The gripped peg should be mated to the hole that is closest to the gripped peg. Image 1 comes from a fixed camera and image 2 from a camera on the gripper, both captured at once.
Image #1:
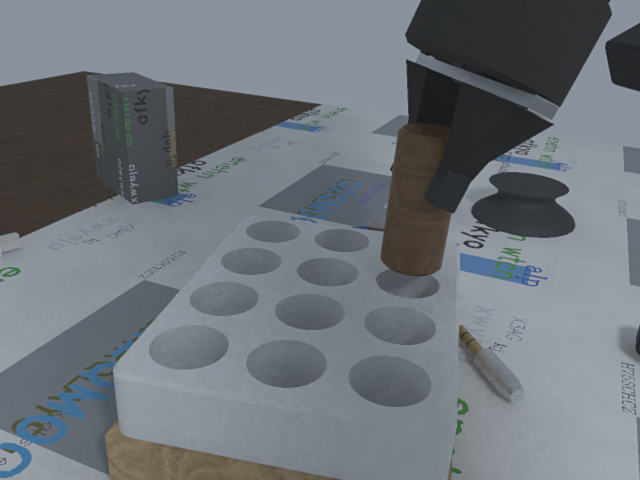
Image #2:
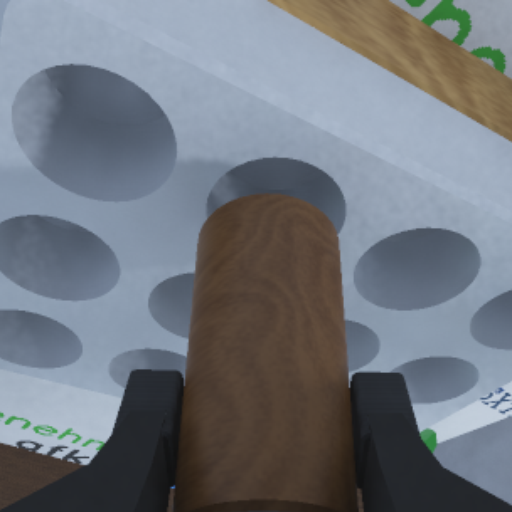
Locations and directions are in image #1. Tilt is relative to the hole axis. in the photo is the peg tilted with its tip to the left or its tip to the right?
left

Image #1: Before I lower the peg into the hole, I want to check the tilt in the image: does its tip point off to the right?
No

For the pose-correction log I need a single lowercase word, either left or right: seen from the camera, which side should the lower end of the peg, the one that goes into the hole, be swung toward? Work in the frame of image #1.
right

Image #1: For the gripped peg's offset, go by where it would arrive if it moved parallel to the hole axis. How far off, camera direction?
1.9 mm too far from the camera.

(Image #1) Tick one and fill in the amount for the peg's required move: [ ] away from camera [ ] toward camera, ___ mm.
Toward camera, 1.9 mm

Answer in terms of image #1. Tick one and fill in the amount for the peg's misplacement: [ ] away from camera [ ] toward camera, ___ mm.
Away from camera, 1.9 mm
